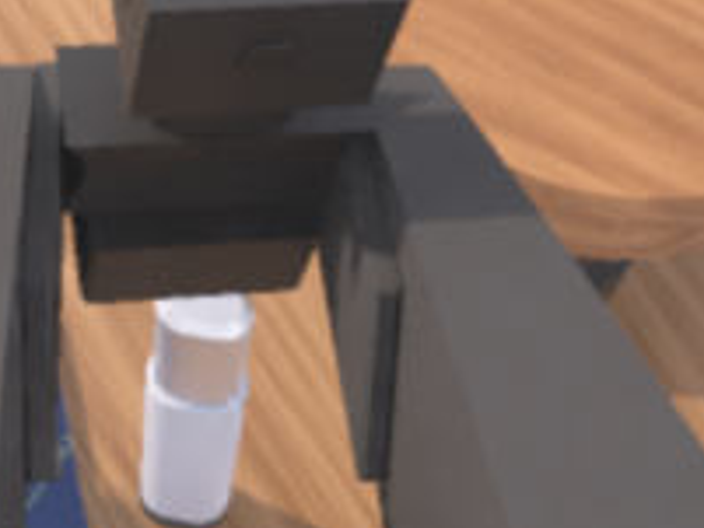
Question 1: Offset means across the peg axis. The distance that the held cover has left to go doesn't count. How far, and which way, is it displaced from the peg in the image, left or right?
3 mm left
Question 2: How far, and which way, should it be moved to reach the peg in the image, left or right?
3 mm right
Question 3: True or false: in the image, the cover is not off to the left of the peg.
False
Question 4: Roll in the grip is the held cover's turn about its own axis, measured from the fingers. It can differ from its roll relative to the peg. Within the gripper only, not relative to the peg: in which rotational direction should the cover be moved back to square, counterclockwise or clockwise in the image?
Clockwise
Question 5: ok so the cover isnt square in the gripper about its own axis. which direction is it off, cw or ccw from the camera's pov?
ccw
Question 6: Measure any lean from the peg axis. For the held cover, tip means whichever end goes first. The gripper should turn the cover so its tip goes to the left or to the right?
So the tip goes to the right.
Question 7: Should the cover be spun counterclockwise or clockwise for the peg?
Clockwise
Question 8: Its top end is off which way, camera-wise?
Away from the camera.
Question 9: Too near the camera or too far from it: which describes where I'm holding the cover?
Too near the camera.
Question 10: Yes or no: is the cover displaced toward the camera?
Yes
